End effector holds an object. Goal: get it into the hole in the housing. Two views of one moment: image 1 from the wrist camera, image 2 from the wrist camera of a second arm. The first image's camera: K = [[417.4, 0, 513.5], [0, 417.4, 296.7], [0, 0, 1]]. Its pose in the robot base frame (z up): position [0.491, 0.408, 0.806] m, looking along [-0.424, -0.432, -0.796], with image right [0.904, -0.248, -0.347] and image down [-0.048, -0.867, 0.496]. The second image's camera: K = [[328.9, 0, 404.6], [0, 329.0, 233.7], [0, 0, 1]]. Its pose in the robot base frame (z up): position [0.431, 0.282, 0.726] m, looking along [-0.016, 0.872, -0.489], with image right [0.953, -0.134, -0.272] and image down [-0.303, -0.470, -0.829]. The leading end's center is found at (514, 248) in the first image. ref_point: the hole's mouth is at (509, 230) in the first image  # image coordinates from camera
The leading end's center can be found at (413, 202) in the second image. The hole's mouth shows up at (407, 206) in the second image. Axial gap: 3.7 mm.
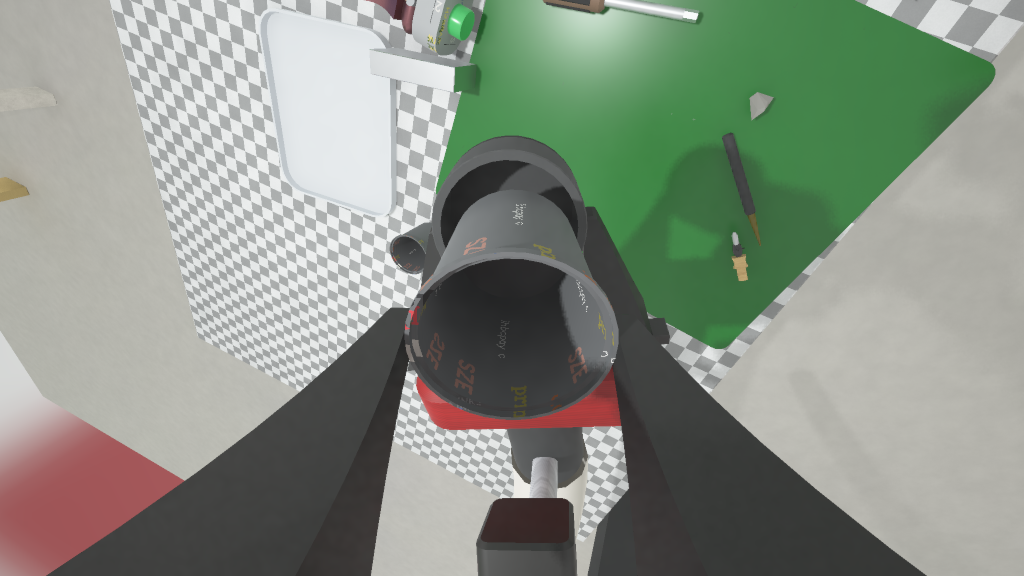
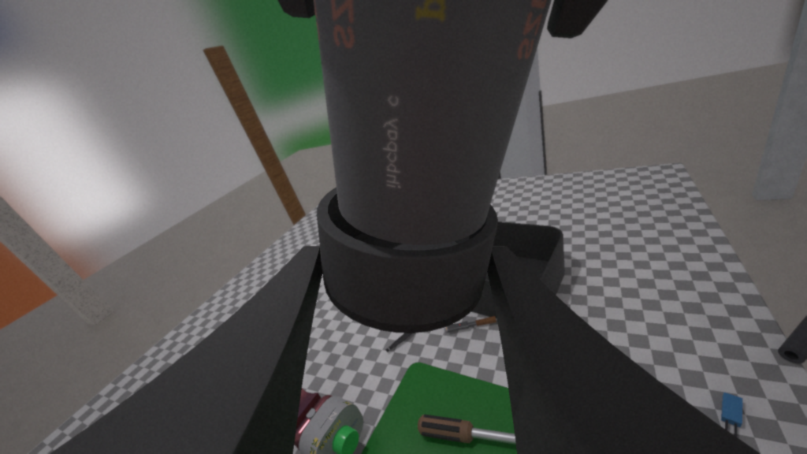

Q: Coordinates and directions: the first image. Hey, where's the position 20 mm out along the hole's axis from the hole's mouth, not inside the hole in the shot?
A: (506, 256)
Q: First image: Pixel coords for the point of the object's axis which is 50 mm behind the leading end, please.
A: (511, 346)
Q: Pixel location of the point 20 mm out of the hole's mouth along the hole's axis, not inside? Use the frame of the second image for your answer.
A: (411, 136)
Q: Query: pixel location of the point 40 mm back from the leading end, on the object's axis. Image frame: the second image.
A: (427, 27)
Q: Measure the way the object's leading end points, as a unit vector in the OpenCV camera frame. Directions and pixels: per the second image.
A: [-0.06, 0.83, 0.55]
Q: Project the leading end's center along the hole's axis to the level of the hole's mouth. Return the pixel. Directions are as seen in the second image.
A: (412, 214)
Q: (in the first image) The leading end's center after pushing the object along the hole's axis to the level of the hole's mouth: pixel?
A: (514, 244)
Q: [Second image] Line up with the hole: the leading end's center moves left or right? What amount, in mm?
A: left, 1 mm
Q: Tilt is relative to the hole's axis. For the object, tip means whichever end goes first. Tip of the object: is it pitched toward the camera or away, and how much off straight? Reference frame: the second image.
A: Away, 2°
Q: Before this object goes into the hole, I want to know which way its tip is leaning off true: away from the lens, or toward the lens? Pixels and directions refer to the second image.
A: Away from the lens
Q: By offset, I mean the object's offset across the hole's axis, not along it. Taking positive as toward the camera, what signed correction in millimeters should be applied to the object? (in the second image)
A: -5 mm
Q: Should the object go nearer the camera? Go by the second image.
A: No
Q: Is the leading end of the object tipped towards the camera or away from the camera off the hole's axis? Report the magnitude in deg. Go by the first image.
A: towards, 2°
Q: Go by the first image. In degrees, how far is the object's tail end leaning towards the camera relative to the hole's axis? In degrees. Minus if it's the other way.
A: -2
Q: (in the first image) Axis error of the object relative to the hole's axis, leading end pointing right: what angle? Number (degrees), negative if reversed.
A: -1
